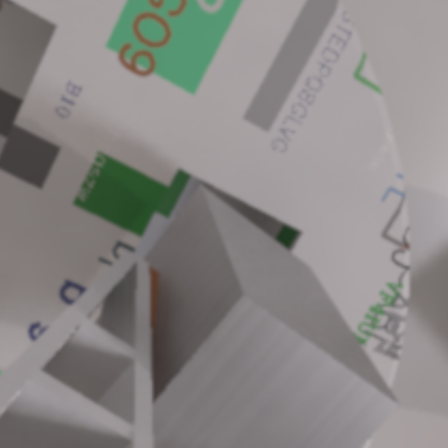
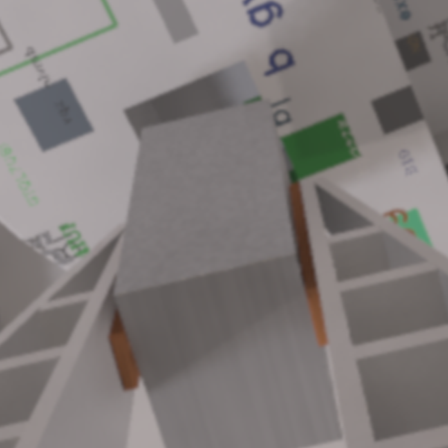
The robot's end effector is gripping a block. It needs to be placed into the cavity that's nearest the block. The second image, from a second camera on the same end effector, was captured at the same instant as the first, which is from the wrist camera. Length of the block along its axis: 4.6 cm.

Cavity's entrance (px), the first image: x=199, y=277
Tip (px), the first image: x=200, y=295
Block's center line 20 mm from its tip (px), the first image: x=214, y=347
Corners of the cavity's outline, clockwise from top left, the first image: x=178, y=167, x=303, y=232, x=218, y=374, x=97, y=321
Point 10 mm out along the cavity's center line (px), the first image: x=205, y=297
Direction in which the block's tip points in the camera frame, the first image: [-0.10, -0.41, 0.91]
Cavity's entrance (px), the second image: x=216, y=153
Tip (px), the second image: x=225, y=185
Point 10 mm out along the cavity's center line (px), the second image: x=216, y=179
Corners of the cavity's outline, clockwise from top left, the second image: x=122, y=109, x=244, y=59, x=306, y=195, x=190, y=241
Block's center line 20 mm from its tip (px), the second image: x=228, y=250
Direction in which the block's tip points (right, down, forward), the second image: [-0.04, -0.29, 0.96]
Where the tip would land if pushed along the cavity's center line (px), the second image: x=224, y=153
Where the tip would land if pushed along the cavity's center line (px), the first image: x=194, y=270

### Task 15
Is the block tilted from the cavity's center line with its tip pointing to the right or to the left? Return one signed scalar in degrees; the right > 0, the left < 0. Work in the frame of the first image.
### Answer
0

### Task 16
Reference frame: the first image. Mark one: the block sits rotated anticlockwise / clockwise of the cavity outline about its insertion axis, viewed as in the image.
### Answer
clockwise

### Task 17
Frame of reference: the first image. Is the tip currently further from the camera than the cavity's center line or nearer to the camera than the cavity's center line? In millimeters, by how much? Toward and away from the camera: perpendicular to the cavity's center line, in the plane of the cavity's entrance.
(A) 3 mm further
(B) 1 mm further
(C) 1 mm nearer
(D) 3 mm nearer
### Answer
C

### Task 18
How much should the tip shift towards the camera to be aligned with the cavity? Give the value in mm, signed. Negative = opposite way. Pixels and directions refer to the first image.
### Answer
-1

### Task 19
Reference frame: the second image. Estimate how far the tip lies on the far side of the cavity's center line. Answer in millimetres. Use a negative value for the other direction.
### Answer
0
